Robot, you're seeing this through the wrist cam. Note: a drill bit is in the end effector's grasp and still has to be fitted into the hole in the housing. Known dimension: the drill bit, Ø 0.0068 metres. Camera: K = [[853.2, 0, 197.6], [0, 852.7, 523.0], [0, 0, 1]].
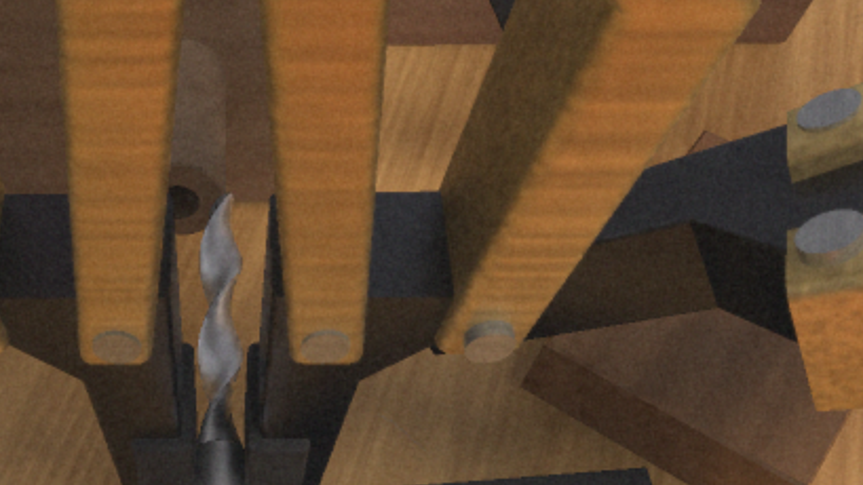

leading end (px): [221, 207]
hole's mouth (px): [177, 202]
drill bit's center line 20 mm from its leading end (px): [220, 311]
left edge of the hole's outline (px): [155, 202]
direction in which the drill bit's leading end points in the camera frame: [0.01, -0.92, 0.40]
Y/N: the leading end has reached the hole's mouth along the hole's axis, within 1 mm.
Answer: yes
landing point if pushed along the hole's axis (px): [221, 207]
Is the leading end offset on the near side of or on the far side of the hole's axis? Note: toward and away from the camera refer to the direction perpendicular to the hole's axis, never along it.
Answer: far side
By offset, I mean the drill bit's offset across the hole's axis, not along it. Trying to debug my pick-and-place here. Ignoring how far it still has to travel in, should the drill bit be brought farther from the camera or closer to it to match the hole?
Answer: Closer
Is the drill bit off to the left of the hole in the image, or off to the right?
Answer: It's off to the right.
